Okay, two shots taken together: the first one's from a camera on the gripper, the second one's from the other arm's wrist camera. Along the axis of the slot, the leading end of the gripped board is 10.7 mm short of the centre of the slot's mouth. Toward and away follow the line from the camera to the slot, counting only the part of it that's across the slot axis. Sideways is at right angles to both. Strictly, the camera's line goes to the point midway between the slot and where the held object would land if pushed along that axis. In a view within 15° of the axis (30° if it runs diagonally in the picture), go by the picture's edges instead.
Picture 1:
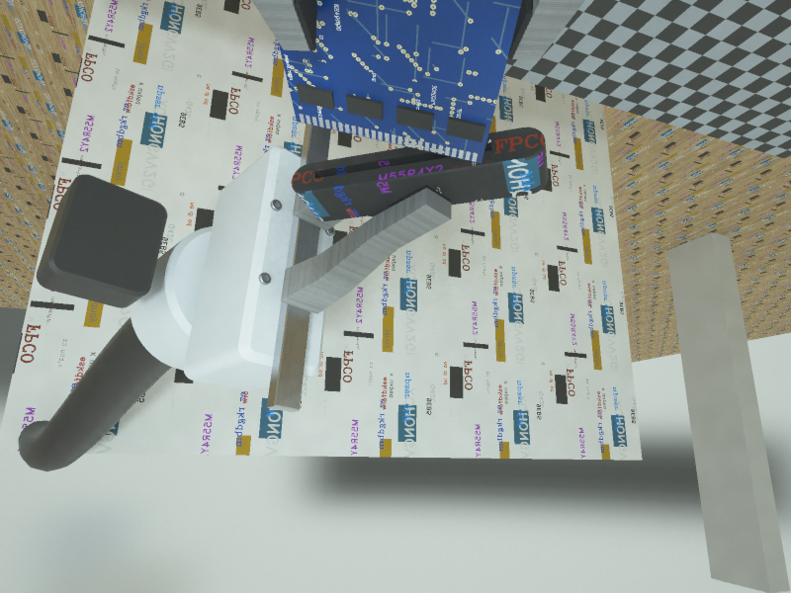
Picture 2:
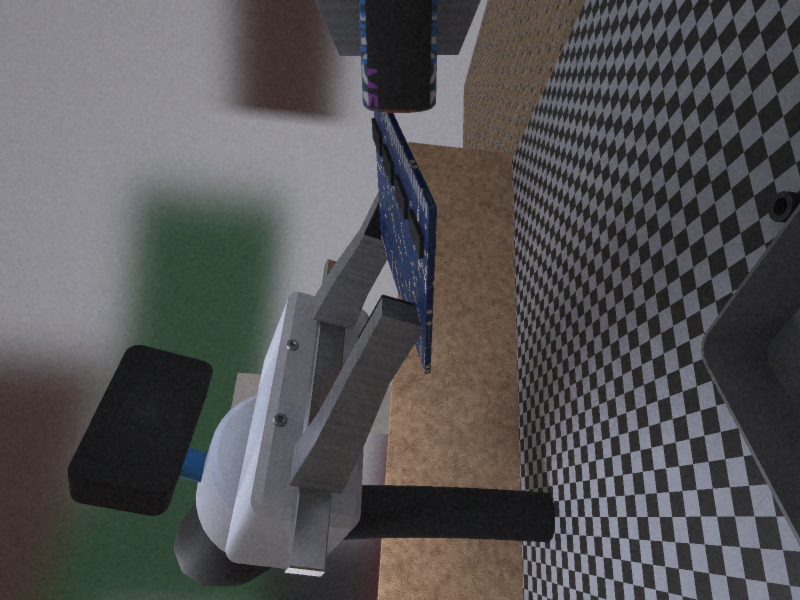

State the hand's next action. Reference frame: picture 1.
Tilt the gripped board's rear end 17 deg to the left and 7 deg away from the viewer, pivoting on its leading end. Turn it 13 deg anticlockwise, as seen from its rear end. Shift the gripped board 0.5 mm away from the viewer. Then push it straight in.
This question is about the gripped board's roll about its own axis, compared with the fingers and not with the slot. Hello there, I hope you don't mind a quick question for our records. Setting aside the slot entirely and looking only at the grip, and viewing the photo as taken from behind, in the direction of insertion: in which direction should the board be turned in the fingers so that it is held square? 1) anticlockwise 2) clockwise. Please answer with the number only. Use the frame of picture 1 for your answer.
1
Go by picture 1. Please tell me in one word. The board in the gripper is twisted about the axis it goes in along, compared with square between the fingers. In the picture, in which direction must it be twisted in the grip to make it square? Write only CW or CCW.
CCW
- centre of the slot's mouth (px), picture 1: (398, 161)
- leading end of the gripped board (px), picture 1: (388, 140)
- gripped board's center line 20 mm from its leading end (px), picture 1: (387, 88)
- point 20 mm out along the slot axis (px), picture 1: (377, 117)
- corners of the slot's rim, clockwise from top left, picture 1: (315, 171), (491, 142), (491, 150), (314, 178)
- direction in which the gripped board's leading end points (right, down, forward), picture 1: [-0.01, 0.40, 0.92]
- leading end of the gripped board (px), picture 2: (399, 133)
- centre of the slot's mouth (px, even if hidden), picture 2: (401, 82)
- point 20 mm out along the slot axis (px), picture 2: (402, 173)
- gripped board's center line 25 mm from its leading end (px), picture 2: (401, 220)
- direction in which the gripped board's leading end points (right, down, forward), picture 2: [-0.02, -0.68, -0.73]
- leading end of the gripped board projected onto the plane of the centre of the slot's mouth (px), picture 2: (399, 82)
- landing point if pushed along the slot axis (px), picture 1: (398, 162)
